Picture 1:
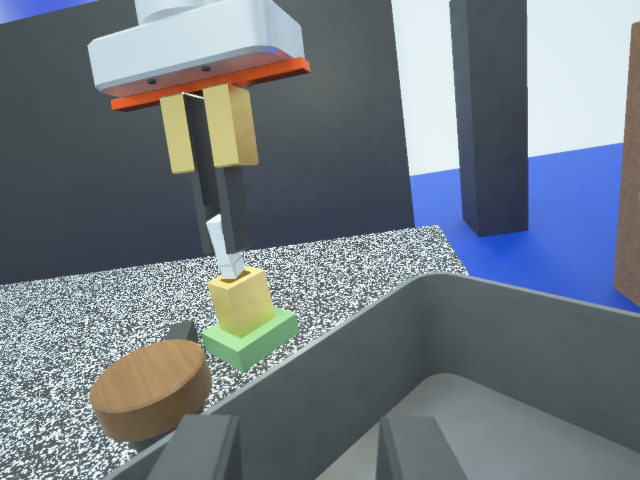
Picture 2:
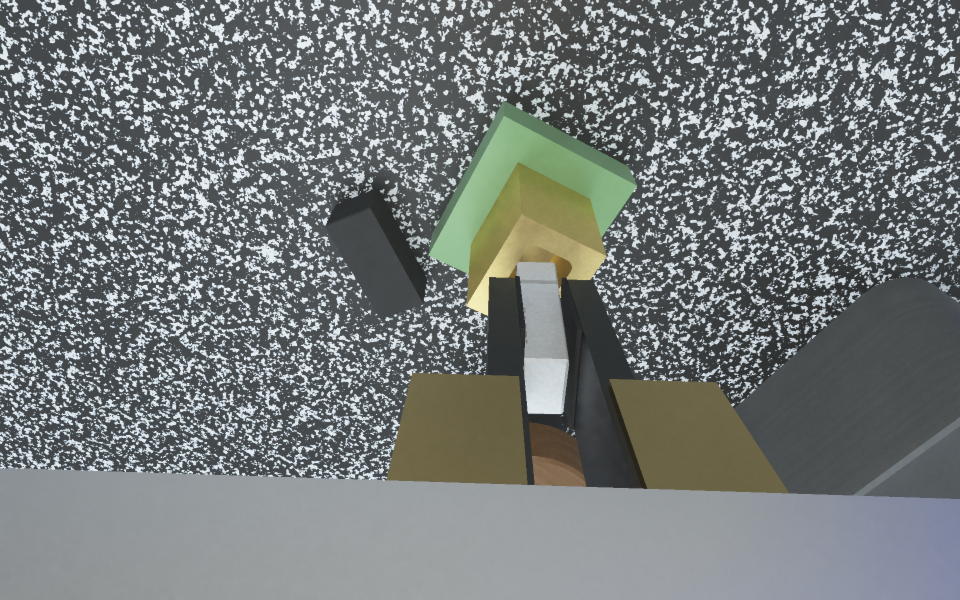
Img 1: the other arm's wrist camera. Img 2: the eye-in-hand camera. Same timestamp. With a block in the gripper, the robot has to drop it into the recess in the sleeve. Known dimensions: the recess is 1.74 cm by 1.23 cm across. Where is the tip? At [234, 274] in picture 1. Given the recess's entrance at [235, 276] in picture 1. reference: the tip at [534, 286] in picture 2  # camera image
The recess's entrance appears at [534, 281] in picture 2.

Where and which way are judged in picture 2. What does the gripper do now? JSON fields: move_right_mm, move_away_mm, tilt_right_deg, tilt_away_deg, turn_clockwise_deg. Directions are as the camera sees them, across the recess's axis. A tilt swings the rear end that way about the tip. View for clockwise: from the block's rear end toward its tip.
{"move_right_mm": 0.2, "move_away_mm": -0.3, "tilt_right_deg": 0, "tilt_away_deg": -2, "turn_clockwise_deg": 26}
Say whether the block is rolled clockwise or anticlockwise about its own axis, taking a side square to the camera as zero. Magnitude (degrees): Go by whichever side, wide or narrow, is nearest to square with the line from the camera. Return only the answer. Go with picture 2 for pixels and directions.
8.0 degrees clockwise
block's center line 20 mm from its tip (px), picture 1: [226, 244]
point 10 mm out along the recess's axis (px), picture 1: [231, 261]
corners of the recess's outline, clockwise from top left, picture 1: [218, 280], [241, 269], [252, 272], [229, 284]
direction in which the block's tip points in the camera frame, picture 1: [0.18, 0.92, 0.35]
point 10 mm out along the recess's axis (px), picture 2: [536, 303]
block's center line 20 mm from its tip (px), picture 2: [538, 336]
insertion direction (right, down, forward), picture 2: [0.02, -0.53, 0.85]
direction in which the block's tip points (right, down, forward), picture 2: [0.02, -0.55, 0.83]
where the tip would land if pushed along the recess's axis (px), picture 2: [534, 282]
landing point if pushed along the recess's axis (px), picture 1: [235, 276]
